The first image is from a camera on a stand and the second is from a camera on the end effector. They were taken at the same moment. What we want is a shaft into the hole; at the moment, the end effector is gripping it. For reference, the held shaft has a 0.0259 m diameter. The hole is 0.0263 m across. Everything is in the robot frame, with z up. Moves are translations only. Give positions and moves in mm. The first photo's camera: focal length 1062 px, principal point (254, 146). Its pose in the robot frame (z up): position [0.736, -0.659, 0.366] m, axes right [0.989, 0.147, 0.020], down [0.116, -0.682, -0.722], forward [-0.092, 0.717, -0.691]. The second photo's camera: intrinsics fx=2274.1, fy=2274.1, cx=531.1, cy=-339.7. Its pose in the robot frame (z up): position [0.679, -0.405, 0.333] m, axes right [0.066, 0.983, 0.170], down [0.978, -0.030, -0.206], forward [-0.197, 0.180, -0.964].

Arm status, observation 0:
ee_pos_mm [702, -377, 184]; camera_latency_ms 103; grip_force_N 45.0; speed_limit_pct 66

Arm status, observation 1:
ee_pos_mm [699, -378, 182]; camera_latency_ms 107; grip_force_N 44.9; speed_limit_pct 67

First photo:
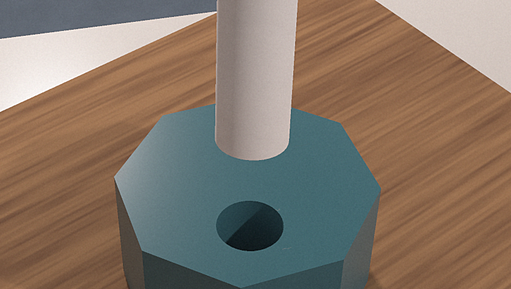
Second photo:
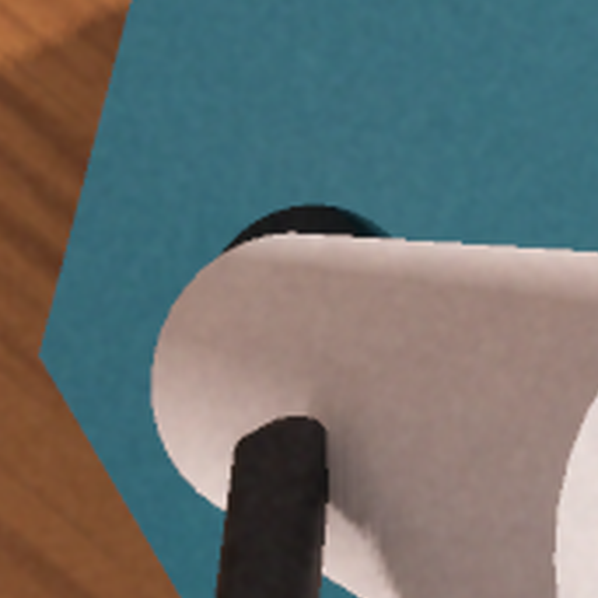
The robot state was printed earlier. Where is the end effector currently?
[699, -378, 182]
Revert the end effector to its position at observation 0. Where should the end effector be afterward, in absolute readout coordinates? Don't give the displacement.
[702, -377, 184]
